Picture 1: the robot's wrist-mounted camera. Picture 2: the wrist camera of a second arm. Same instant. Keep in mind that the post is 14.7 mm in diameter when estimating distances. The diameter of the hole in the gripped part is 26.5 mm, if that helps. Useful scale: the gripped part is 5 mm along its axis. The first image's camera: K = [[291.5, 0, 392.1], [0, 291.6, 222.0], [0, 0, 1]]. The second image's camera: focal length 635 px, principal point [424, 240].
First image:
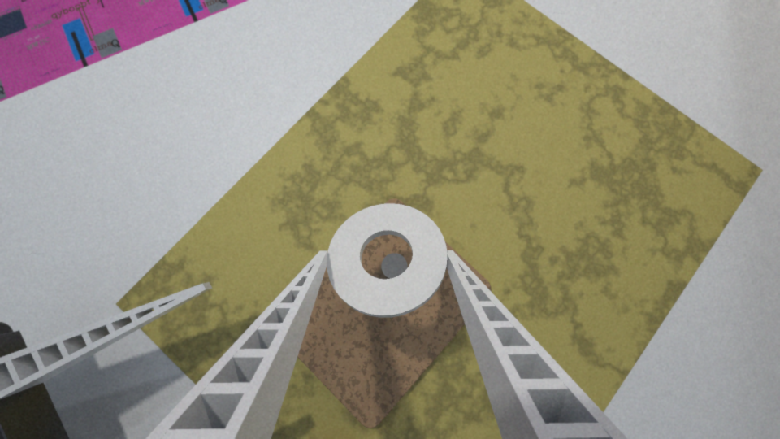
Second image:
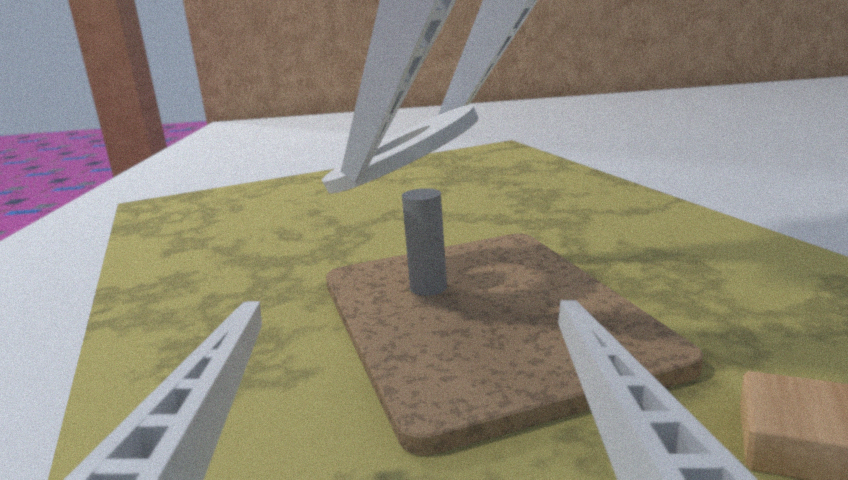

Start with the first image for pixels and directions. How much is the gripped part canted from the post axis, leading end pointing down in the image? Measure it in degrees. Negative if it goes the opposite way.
+21

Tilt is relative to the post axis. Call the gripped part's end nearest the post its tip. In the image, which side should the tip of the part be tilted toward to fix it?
Left

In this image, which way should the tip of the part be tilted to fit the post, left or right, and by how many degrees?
Left, 6 degrees

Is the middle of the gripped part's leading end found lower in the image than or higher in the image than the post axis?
higher

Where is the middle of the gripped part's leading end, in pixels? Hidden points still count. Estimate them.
[387, 257]

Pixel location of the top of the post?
[394, 266]

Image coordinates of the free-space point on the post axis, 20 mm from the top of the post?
[395, 265]

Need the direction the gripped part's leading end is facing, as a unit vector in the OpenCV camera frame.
[0.09, 0.51, 0.86]

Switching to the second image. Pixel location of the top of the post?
[421, 194]

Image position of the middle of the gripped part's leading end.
[402, 154]

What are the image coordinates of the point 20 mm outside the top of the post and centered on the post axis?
[417, 140]

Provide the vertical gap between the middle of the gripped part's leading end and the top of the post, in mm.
15.8 mm

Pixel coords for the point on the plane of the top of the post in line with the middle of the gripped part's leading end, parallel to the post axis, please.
[406, 196]

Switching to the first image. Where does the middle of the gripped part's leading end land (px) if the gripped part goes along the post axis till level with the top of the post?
[387, 258]

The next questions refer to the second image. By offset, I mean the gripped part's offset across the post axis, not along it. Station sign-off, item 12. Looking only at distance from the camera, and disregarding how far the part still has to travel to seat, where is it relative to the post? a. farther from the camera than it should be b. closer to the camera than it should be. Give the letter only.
b

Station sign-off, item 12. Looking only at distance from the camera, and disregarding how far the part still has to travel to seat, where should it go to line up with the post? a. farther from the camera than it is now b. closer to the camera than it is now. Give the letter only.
a
